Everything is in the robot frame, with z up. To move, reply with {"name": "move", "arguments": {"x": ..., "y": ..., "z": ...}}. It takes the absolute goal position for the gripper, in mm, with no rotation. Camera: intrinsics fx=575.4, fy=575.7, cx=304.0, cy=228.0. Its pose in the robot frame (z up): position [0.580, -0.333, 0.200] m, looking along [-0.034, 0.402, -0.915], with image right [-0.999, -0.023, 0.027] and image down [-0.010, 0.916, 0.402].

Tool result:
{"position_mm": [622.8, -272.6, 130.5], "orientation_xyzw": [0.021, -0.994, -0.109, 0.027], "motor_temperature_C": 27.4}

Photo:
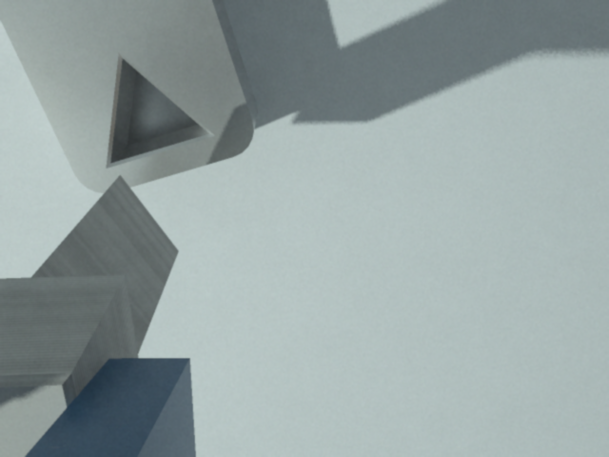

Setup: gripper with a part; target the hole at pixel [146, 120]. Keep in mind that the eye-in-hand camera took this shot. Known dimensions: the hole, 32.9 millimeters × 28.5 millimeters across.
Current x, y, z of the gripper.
[622.8, -272.6, 130.5]
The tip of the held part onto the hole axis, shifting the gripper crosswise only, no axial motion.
{"name": "move", "arguments": {"x": 621.2, "y": -296.8, "z": 130.5}}
